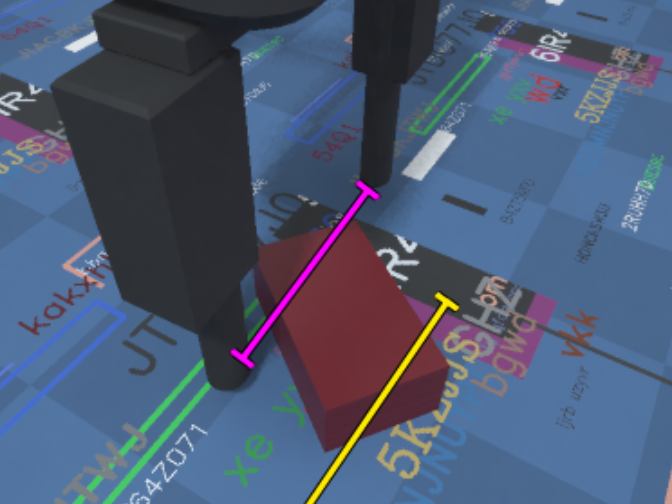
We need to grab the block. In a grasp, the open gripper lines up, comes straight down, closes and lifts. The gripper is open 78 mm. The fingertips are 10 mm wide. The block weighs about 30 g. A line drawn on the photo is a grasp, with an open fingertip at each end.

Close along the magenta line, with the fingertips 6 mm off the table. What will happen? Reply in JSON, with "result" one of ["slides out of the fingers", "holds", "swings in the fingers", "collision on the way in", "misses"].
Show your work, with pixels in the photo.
Open fingertips: (242, 358) and (367, 190)
Way in: clear.
The fingers overlap it by 14 mm from their tips.
They meet a corner or a slope.
That's too steep for friction to hold.
Answer: {"result": "slides out of the fingers"}
